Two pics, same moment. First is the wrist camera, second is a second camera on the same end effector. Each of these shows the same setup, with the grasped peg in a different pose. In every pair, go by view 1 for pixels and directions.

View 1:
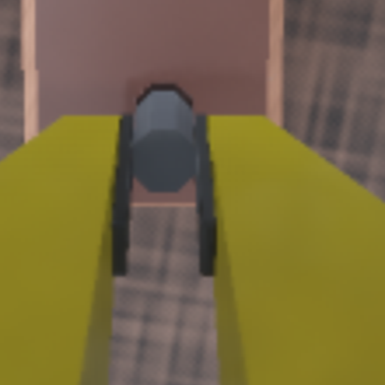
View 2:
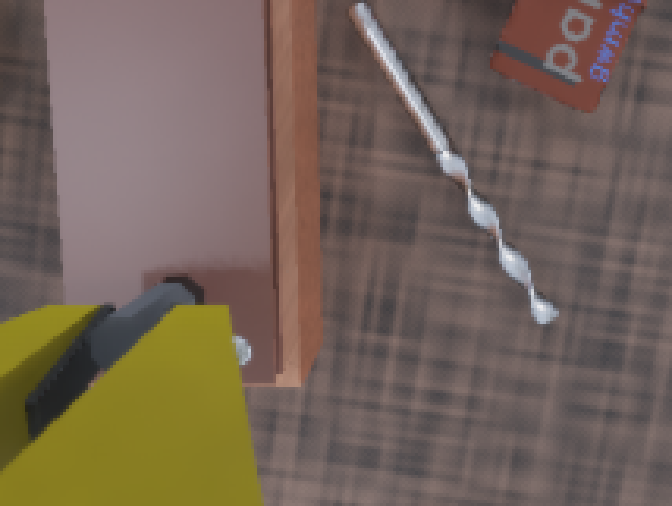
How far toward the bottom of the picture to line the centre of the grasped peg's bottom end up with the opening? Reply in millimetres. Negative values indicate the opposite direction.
0.0

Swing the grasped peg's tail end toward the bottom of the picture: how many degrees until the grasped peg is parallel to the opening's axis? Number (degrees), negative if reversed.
0

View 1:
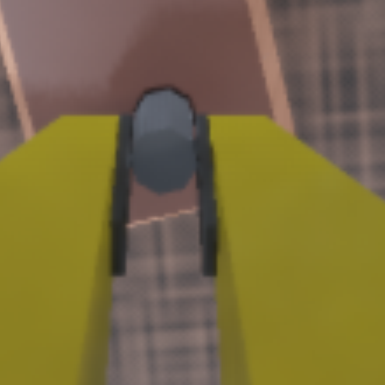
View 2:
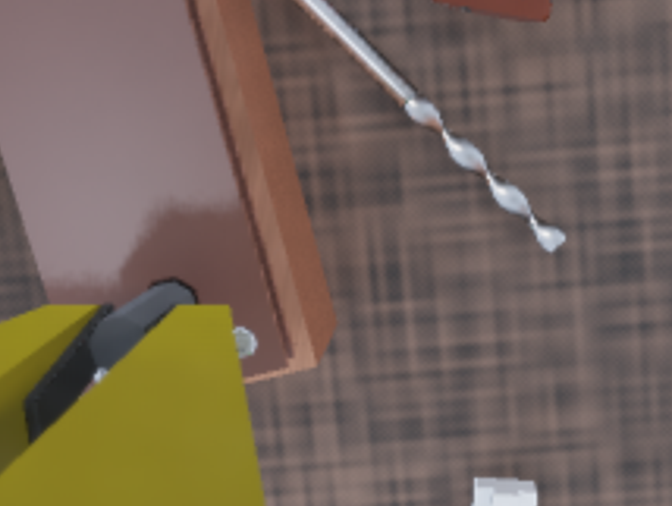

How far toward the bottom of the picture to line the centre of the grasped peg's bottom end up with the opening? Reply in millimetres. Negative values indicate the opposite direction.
-0.2

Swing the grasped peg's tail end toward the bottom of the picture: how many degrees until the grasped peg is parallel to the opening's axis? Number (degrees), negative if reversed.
0

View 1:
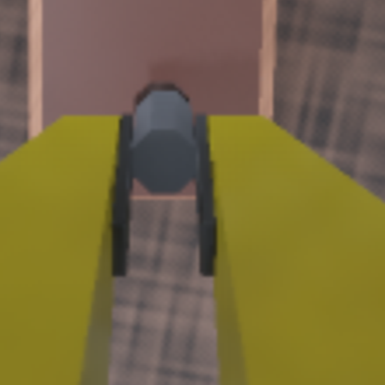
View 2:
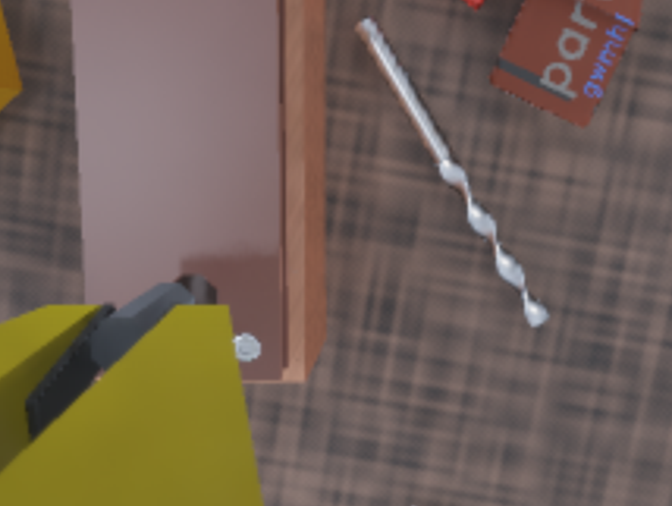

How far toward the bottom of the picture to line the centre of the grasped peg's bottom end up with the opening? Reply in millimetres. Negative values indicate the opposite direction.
1.7

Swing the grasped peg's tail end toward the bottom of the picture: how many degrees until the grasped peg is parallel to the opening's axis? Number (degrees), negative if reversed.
0

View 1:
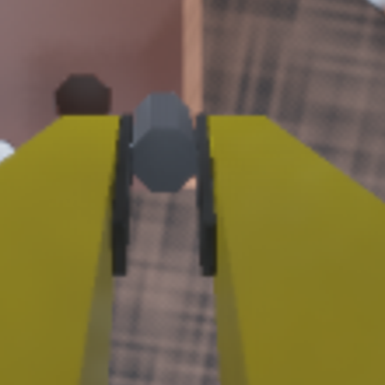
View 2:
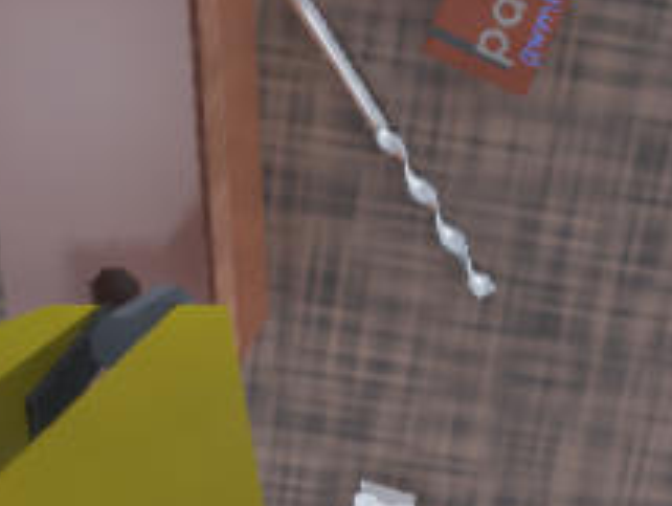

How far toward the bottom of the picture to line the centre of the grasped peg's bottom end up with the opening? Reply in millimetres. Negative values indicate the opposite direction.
0.5

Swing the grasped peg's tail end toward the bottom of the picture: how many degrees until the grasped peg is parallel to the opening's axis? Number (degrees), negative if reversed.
6

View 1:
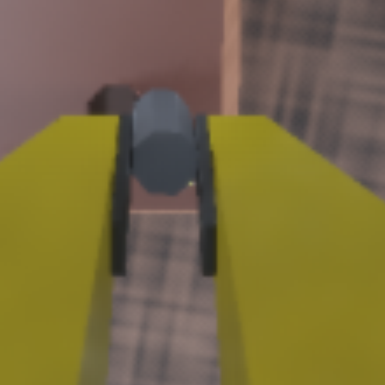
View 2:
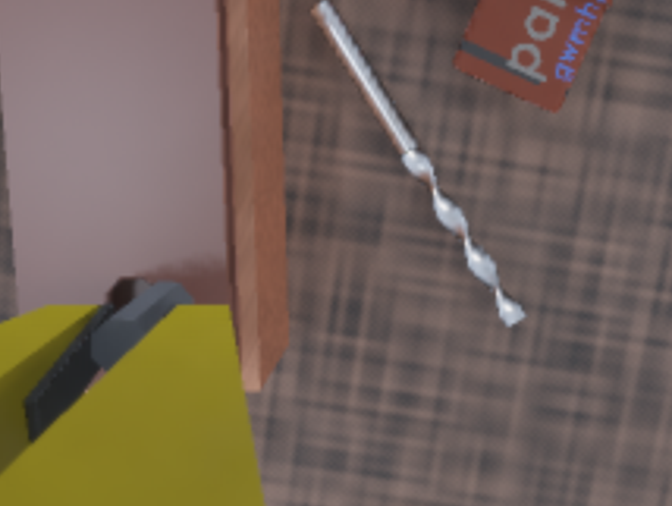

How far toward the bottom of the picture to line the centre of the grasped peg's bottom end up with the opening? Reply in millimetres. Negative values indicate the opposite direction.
0.4

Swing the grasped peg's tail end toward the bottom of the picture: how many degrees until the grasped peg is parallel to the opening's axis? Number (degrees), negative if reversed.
-1
